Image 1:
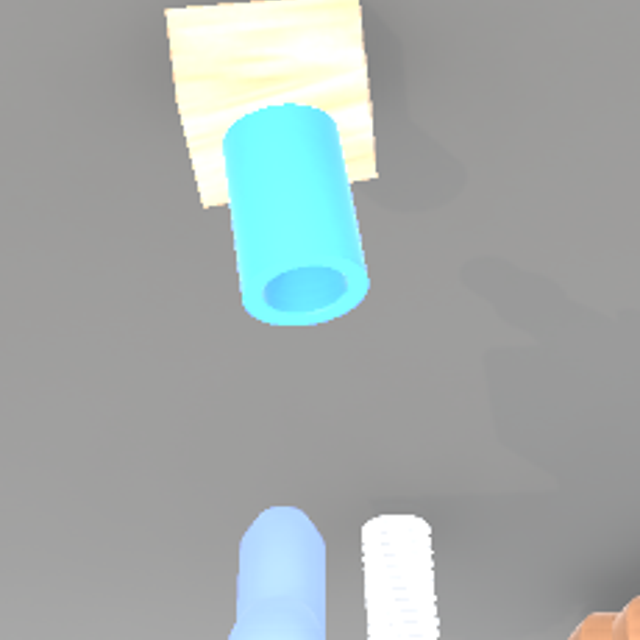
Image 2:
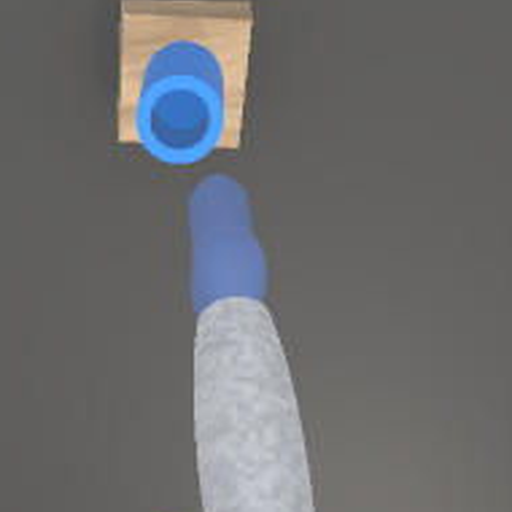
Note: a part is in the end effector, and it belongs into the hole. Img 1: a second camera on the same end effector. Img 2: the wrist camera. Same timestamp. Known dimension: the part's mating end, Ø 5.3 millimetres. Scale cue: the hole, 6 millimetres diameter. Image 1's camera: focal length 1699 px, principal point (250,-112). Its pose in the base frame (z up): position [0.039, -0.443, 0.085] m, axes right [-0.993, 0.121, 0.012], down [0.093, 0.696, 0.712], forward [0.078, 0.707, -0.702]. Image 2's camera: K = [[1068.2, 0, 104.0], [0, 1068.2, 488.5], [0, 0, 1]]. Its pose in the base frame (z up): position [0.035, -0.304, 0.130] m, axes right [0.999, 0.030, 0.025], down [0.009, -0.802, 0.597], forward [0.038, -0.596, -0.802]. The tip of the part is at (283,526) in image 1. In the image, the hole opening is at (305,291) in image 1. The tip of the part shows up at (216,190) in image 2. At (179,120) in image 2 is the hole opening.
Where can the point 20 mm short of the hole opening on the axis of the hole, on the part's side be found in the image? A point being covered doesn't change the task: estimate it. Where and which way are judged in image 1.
(352,572)

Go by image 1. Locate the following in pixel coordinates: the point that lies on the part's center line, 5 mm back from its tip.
(281,591)

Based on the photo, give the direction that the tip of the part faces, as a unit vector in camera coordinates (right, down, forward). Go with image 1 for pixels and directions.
[0.04, -0.46, 0.89]

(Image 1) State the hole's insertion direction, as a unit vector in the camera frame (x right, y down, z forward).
[-0.12, -0.70, 0.71]

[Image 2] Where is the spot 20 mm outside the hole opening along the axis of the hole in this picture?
(173,193)

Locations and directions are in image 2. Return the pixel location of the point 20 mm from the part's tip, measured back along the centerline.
(238,358)

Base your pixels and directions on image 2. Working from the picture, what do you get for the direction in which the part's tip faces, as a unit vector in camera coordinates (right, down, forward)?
[-0.03, -0.82, 0.58]

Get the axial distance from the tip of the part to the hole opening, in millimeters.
17

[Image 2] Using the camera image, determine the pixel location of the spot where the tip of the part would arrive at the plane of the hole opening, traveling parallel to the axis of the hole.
(216,129)

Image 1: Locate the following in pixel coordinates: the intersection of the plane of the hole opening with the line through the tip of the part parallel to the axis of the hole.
(251,295)

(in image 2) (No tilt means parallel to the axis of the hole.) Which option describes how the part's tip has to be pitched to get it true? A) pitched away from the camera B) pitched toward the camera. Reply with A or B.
A

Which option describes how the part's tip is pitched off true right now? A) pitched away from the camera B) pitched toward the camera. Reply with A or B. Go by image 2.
B

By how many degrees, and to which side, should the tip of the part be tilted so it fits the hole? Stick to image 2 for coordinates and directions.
6° to the right

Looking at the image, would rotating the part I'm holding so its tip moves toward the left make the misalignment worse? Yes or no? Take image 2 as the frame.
Yes

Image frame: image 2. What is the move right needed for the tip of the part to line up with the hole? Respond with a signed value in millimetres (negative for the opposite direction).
-4

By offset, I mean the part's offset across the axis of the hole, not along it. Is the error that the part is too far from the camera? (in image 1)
No
